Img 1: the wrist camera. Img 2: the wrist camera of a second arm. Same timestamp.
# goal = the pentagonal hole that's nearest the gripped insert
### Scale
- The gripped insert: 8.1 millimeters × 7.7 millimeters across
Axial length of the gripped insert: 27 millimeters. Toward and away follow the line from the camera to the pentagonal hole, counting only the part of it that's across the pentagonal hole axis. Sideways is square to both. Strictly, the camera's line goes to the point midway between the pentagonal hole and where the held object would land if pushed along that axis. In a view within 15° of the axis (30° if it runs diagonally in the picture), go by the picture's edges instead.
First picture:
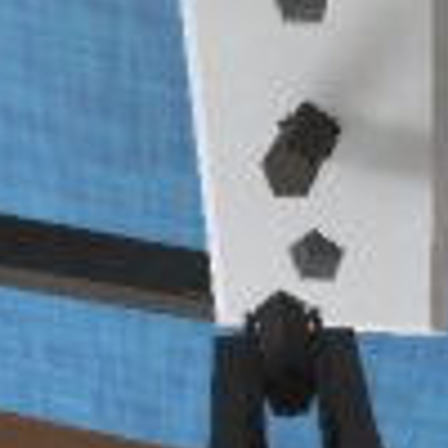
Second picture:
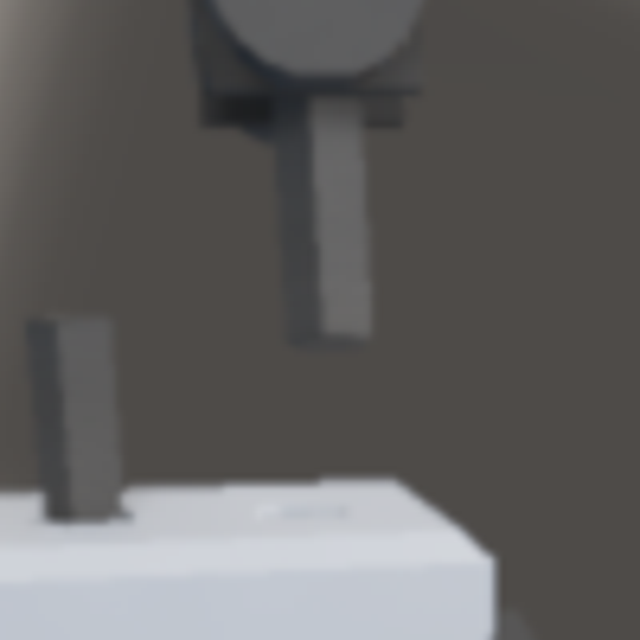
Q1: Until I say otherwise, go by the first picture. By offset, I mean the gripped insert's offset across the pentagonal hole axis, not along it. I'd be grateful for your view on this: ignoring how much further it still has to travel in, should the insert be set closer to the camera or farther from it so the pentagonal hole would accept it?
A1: closer
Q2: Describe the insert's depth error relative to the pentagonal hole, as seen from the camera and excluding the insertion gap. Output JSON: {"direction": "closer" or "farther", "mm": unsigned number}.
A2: {"direction": "farther", "mm": 4}
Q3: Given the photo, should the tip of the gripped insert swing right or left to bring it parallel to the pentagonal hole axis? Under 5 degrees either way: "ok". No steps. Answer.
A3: right
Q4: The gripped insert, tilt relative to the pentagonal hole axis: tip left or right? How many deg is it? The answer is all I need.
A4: left, 12.3 degrees
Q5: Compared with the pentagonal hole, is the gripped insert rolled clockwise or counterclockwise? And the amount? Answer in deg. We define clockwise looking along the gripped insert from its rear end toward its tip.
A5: counterclockwise, 1.4 degrees
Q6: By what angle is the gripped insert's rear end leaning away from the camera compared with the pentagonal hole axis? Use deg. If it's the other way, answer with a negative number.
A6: -6.0
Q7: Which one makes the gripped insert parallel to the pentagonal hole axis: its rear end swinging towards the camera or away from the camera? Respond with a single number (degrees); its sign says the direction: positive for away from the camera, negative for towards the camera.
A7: +6.0
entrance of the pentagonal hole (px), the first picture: [316, 257]
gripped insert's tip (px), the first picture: [281, 312]
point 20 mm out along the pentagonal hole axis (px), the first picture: [294, 310]
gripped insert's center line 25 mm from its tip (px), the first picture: [289, 389]
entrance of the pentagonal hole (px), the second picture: [303, 510]
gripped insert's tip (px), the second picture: [331, 344]
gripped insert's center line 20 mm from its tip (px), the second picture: [318, 114]
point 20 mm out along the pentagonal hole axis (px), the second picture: [296, 289]
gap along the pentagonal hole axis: 15 mm
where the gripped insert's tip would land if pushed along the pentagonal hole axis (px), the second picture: [335, 513]
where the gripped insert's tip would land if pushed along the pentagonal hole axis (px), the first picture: [299, 272]
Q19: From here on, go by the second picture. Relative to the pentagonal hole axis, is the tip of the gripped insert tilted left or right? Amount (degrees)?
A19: right, 1.9 degrees
